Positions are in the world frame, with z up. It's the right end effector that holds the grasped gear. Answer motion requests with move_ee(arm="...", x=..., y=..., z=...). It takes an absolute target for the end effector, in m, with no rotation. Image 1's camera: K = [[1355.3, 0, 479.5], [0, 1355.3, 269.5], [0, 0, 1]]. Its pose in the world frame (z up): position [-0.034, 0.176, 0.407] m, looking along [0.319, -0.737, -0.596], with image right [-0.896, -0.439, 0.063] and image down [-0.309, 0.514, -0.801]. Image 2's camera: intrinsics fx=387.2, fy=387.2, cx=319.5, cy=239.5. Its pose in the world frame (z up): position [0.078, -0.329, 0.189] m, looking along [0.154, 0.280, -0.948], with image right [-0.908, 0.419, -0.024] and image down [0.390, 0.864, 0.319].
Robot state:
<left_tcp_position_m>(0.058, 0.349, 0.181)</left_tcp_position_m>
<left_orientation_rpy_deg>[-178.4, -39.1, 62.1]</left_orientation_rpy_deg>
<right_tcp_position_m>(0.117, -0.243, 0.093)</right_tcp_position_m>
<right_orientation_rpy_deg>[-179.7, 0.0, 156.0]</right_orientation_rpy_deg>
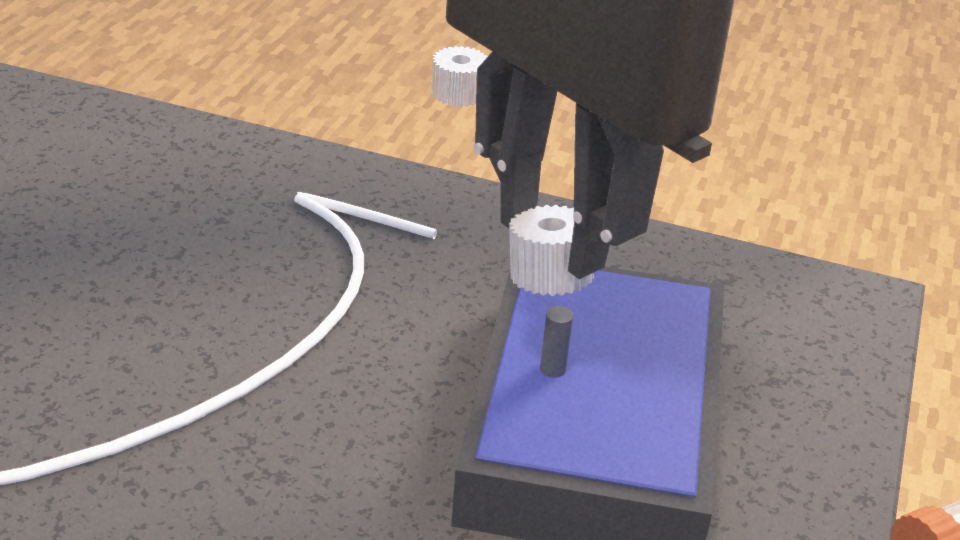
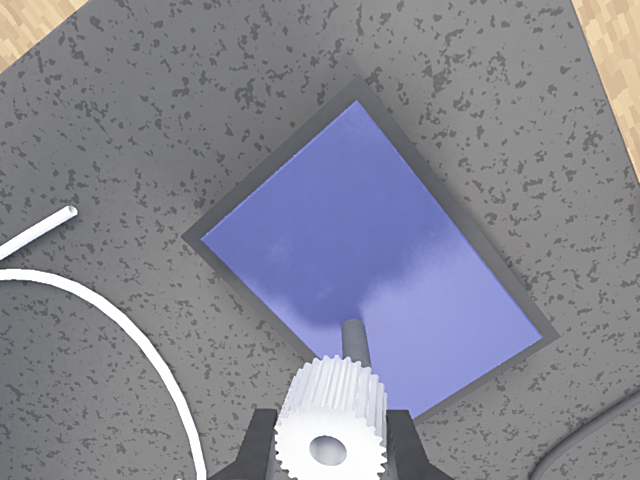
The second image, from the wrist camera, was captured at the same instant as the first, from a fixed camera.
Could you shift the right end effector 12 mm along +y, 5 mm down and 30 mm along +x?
move_ee(arm="right", x=0.147, y=-0.231, z=0.088)

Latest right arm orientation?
[-179.7, 0.0, 156.0]

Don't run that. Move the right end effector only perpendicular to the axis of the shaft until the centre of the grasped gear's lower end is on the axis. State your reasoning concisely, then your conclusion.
Now at (0.117, -0.243, 0.093)
Move by (-0.007, 0.004, 0.000)
x: 0.117 - 0.007 = 0.110
y: -0.243 + 0.004 = -0.239
z: 0.093 + 0.000 = 0.093
So: move_ee(arm="right", x=0.110, y=-0.239, z=0.093)
